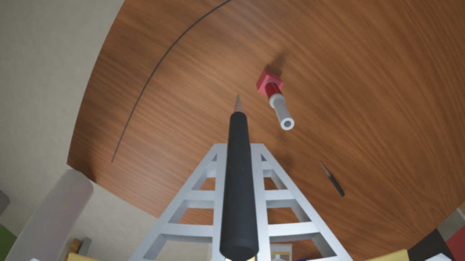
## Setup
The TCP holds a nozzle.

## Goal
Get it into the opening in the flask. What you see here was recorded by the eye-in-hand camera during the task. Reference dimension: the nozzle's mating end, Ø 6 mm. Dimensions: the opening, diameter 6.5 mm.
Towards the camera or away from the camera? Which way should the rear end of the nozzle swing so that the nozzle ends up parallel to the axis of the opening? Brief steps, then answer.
If it were straight, the nozzle would be seen about 20° from end-on
It's seen about 15° from end-on
Its rear end leans 20 - 15 = 5° towards the camera, so its tip points away from the camera
Answer: Away

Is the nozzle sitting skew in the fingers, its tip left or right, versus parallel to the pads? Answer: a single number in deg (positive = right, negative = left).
+1

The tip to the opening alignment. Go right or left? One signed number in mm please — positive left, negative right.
-29.1

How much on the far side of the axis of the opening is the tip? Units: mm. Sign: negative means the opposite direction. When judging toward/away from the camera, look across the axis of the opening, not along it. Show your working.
Tip at (238, 94), opening at (287, 124)
Gap along the axis ≈ 24.6 mm
Pushed straight in, it lands at (237, 83)
Its miss has a component of 53.0 px towards the camera
Scale that way ≈ 1.14 px/mm
Offset = 53.0 / 1.14 = 46.5 mm
Answer: -46.5

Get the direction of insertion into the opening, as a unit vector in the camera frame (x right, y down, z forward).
[0.01, -0.49, 0.87]

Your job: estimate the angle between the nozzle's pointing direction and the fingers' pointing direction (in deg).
22

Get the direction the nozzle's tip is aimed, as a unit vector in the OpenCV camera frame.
[0.02, -0.42, 0.91]

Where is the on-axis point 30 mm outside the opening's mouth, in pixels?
(295, 142)

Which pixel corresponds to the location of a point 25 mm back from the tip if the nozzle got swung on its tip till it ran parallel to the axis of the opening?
(238, 110)

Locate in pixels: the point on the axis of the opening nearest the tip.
(294, 139)
